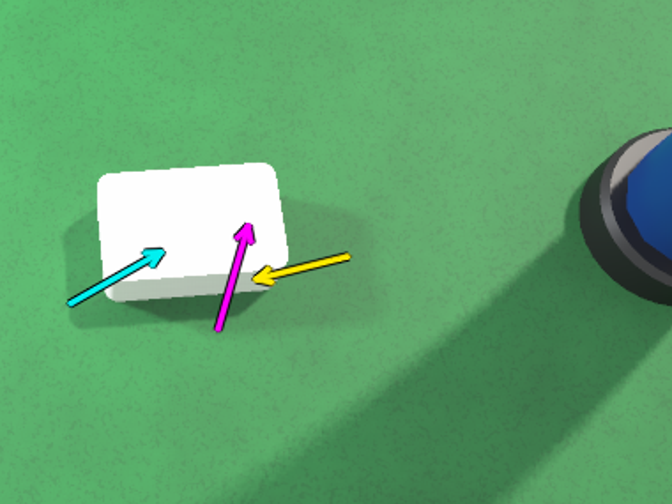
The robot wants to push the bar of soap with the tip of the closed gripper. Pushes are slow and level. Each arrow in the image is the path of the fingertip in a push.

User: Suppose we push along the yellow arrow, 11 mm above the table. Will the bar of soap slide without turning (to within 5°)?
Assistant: No

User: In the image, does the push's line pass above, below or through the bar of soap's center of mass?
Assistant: Below it

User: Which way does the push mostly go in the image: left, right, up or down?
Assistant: left

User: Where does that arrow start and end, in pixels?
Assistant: From (347, 256) to (256, 279)
